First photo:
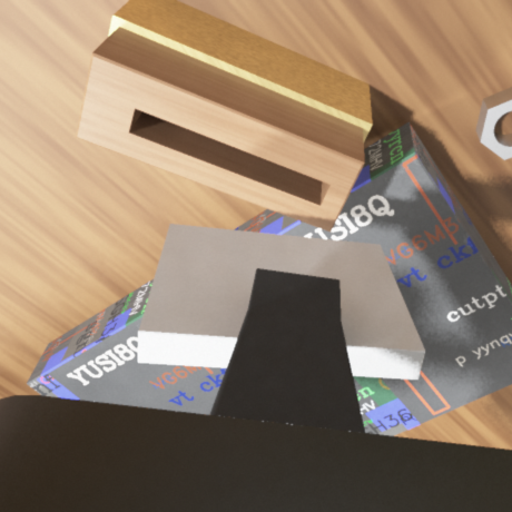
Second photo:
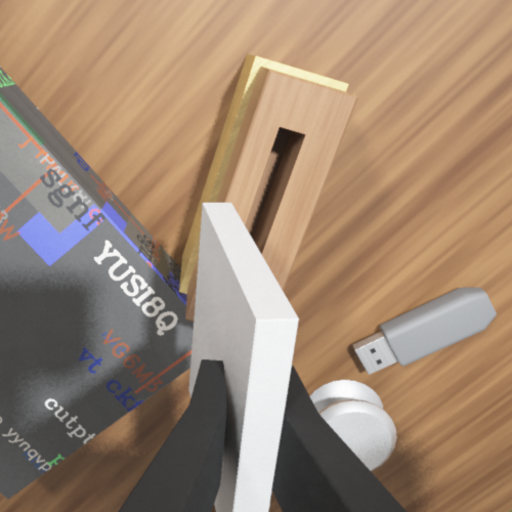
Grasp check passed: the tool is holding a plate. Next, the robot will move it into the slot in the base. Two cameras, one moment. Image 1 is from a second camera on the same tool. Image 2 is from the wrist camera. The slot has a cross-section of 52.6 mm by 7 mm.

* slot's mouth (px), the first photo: [232, 159]
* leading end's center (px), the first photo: [276, 246]
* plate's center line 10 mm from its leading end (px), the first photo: [278, 262]
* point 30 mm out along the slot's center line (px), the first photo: [213, 216]
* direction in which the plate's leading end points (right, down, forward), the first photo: [-0.12, -0.47, 0.87]
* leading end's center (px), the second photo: [208, 302]
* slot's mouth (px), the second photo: [258, 226]
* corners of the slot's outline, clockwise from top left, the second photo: [279, 126], [305, 134], [239, 315], [215, 308]
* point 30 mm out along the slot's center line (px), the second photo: [270, 265]
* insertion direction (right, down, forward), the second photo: [0.07, -0.32, 0.95]
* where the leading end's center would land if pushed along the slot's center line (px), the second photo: [207, 274]
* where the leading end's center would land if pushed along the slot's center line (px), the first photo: [282, 209]
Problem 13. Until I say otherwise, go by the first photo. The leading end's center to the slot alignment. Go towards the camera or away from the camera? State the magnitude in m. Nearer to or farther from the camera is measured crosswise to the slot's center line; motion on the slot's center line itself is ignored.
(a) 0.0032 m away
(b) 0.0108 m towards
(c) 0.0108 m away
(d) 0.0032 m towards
b
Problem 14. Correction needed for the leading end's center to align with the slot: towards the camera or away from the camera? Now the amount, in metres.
0.0108 m towards
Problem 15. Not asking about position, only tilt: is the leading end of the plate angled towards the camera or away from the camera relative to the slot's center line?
away
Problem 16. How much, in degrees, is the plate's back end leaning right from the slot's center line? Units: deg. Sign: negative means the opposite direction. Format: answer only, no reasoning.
4
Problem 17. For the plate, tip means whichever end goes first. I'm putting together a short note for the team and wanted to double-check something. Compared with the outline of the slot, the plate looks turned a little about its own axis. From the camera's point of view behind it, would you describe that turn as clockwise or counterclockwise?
Counterclockwise
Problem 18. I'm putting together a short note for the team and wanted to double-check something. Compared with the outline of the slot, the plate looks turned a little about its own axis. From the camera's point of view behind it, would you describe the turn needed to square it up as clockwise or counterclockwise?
Clockwise
